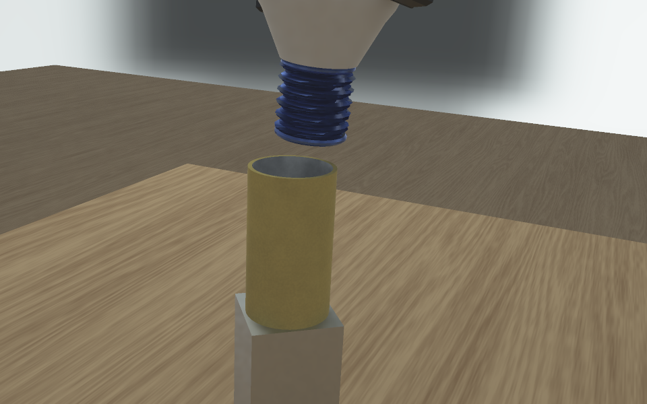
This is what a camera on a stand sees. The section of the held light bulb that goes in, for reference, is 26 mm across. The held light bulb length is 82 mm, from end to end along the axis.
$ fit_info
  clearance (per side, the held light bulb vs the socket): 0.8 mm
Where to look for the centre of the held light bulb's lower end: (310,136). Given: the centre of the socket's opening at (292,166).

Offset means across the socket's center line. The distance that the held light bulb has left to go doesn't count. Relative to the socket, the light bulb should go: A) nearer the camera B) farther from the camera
A

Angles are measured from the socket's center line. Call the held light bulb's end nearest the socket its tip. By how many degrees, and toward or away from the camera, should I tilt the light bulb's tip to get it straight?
3 degrees, toward the camera.

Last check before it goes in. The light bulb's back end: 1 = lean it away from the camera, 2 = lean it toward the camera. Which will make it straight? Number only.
1

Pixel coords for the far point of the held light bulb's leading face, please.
(310,126)

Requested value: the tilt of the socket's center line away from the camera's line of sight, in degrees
75

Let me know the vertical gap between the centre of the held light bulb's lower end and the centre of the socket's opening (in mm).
9.5

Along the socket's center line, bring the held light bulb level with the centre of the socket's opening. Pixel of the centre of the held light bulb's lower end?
(309,162)

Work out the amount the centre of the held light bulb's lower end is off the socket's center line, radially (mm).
8.2
